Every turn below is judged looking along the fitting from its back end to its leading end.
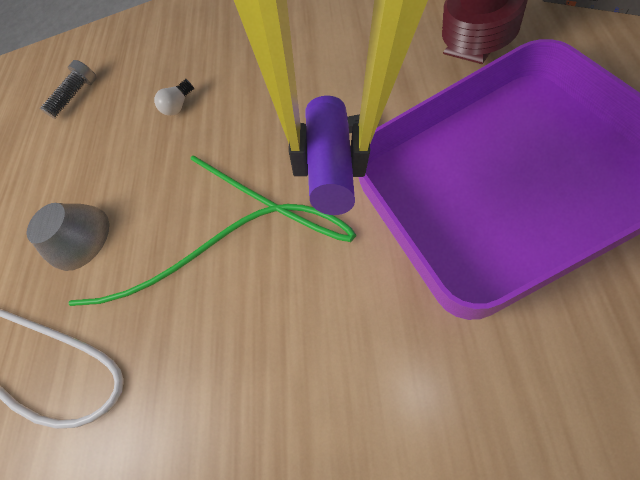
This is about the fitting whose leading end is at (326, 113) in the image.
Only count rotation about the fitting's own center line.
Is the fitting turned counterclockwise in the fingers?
yes
